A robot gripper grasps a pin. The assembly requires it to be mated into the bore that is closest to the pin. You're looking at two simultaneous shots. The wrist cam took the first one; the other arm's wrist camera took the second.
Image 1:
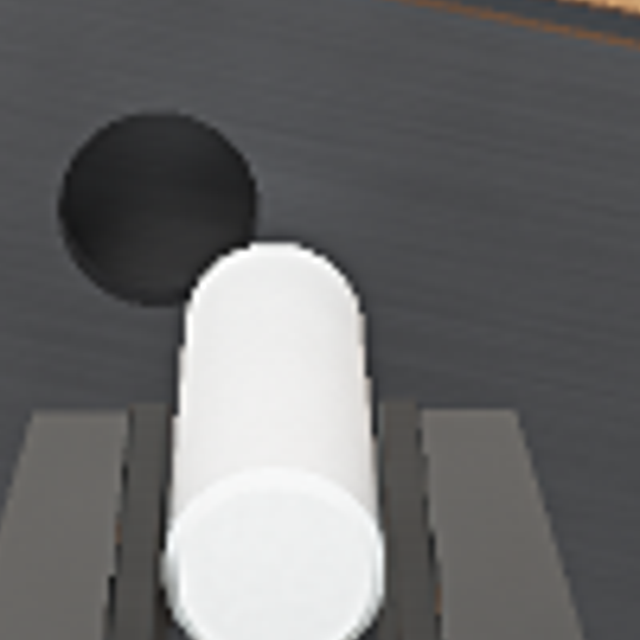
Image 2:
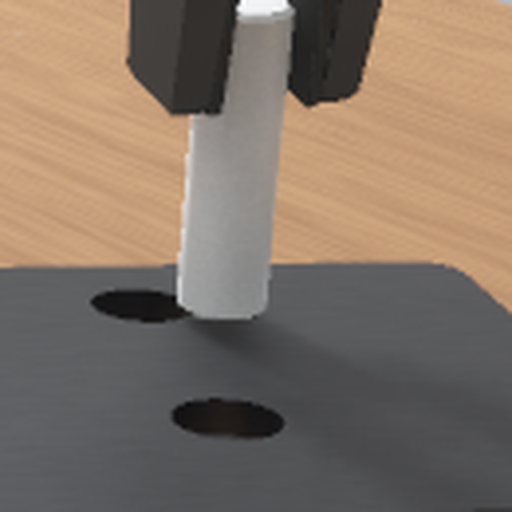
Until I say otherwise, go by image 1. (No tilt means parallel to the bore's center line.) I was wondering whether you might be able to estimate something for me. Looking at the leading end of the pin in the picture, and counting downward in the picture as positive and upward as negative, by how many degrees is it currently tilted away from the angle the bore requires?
-3.7°
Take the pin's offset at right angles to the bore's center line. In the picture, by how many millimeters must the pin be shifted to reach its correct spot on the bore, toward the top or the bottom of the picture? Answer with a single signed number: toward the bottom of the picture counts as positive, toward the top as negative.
-7.3 mm
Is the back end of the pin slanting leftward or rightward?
It slants leftward.
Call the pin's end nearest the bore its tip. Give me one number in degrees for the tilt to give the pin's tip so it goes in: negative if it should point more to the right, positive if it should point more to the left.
+1.7°
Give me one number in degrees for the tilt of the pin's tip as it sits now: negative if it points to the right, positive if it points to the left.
-1.7°
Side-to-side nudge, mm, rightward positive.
-7.4 mm
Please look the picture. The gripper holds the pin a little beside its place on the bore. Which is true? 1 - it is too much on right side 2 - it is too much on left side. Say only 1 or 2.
1
